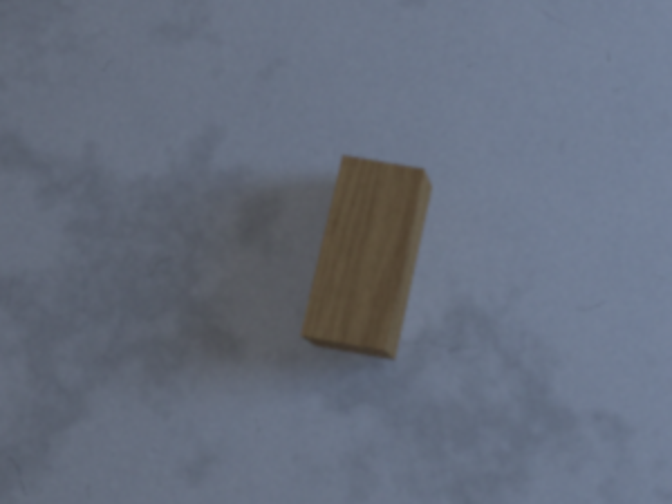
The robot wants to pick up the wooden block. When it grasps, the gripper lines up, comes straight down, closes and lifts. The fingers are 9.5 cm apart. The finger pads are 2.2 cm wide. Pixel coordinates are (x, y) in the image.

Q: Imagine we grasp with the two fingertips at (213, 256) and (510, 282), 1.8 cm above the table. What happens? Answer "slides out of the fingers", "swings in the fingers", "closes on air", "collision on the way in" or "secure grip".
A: secure grip
